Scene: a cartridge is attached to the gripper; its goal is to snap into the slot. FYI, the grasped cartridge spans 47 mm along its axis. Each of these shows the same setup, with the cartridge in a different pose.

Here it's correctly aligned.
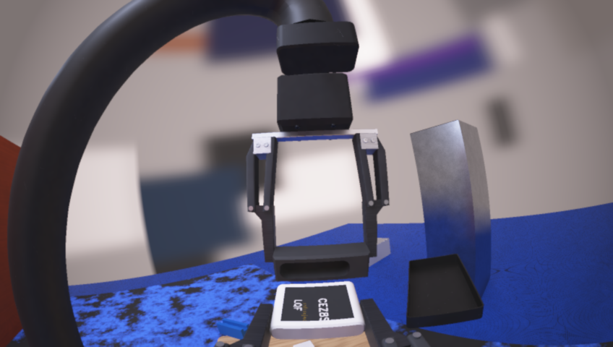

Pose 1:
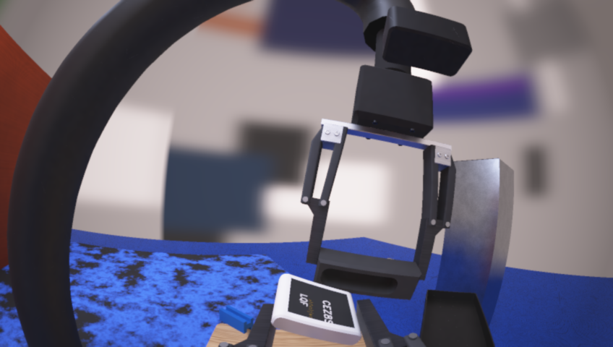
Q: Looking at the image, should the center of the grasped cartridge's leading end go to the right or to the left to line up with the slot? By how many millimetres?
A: Right, 34 mm
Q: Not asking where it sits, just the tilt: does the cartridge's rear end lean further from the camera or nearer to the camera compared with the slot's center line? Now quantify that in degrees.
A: Further, 1.5°
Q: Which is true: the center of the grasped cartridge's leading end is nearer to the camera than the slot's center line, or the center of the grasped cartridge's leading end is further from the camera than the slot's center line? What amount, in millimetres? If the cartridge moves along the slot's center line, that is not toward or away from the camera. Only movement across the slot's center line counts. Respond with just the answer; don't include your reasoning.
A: Further, 4 mm
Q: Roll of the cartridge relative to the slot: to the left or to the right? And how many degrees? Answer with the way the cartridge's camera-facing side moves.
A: Right, 13.0°
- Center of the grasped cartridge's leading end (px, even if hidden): (315, 289)
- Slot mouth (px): (359, 282)

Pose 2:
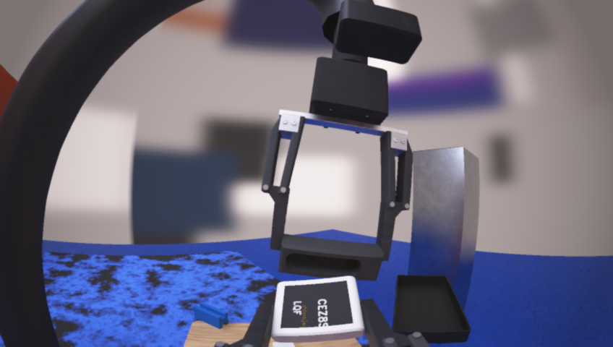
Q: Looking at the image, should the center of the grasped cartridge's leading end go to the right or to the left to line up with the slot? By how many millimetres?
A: Right, 7 mm
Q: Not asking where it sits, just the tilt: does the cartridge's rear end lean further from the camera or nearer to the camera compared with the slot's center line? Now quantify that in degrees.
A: Further, 14.2°
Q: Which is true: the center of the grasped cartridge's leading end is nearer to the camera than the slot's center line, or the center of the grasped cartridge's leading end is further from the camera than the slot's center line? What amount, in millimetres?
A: Further, 6 mm
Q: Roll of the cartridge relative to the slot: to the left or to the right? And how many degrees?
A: Left, 15.7°
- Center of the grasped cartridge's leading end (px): (316, 284)
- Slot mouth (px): (323, 265)
